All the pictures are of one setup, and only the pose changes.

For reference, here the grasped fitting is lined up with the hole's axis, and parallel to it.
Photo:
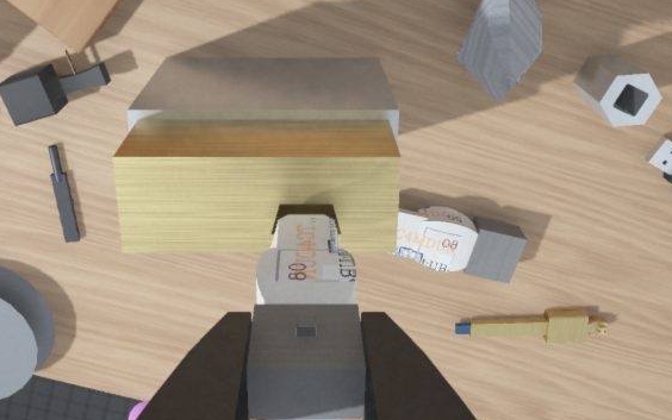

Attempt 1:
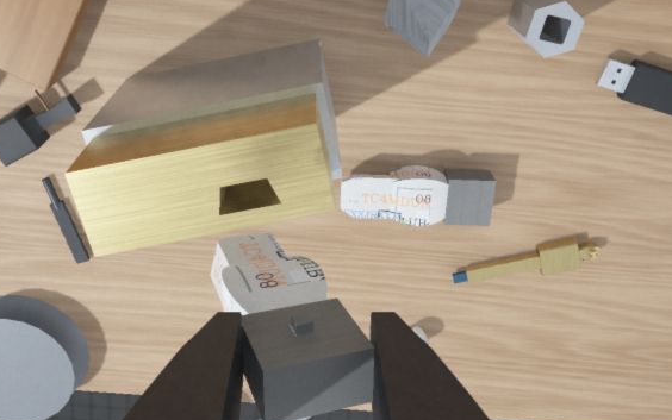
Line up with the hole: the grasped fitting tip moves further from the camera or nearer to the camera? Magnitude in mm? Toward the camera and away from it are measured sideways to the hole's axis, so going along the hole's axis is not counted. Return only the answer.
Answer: nearer, 2.2 mm
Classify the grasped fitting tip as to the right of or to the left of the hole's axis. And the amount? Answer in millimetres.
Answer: right, 0.7 mm
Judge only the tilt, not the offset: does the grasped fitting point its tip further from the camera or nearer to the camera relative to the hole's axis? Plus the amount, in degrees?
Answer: further, 9°
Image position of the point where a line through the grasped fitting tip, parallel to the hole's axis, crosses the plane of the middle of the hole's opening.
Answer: (248, 203)

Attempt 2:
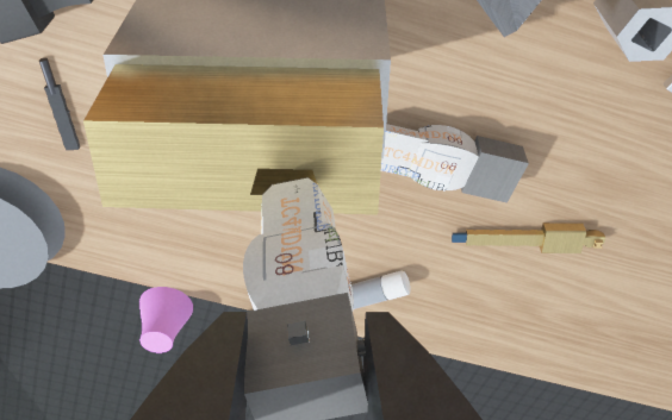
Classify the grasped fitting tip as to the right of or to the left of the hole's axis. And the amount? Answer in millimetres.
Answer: right, 2.1 mm
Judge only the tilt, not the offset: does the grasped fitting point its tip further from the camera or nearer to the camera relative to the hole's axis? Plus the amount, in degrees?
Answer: further, 3°
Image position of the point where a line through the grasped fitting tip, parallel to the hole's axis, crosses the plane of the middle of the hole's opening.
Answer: (293, 183)

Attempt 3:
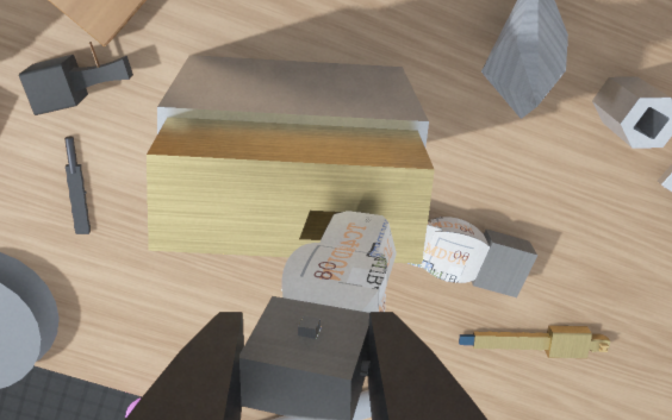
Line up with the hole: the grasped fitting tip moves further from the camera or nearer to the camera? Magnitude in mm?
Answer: further, 2.5 mm
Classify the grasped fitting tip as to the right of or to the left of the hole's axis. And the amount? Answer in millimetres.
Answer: right, 8.3 mm
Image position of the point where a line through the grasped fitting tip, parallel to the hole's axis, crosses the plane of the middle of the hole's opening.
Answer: (363, 215)

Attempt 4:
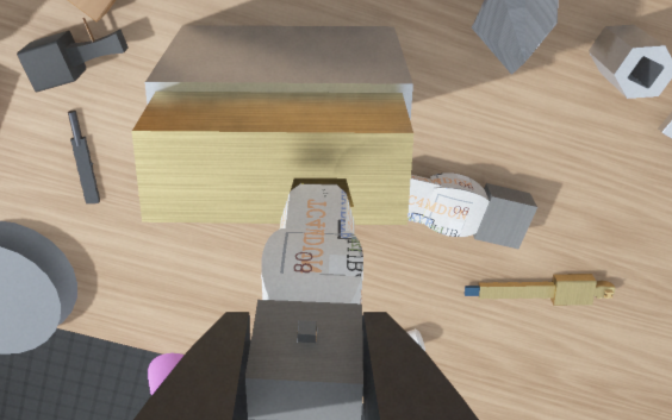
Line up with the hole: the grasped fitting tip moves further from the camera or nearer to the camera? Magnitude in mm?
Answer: further, 5.6 mm
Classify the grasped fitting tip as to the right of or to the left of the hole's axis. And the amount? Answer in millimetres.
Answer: left, 0.3 mm
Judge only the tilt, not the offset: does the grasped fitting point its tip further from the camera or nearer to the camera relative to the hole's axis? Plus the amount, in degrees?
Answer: nearer, 6°
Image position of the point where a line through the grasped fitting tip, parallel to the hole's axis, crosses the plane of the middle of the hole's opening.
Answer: (318, 175)

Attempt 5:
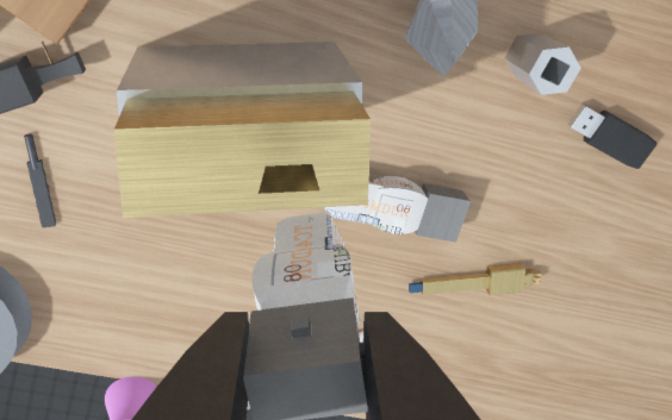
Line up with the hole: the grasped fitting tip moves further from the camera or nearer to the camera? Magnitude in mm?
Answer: nearer, 0.7 mm
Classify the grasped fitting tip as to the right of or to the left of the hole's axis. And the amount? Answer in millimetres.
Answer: right, 1.8 mm
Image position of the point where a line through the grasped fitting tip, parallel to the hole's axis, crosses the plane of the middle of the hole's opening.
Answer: (295, 179)

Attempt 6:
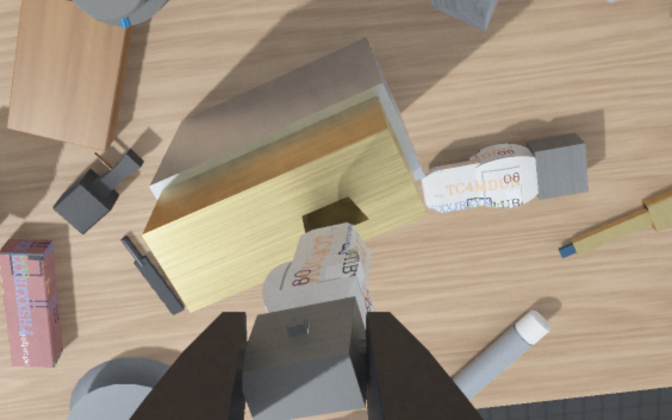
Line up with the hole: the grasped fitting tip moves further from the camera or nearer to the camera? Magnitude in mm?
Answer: 0.0 mm
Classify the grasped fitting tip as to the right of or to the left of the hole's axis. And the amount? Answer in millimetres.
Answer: 0.0 mm
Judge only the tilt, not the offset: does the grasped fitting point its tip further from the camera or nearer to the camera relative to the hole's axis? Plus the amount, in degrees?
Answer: further, 4°
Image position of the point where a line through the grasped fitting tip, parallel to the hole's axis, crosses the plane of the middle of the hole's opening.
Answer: (331, 219)

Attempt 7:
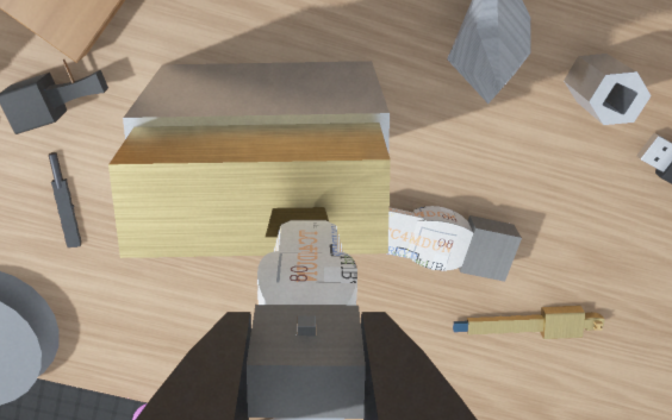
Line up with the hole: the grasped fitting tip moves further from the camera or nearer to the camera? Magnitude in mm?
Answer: further, 0.9 mm
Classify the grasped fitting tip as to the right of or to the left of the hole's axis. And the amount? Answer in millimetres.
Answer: right, 2.8 mm
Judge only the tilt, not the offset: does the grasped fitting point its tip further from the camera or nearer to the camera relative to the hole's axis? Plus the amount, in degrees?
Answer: further, 2°
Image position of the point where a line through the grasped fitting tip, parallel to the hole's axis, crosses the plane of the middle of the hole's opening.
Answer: (308, 219)
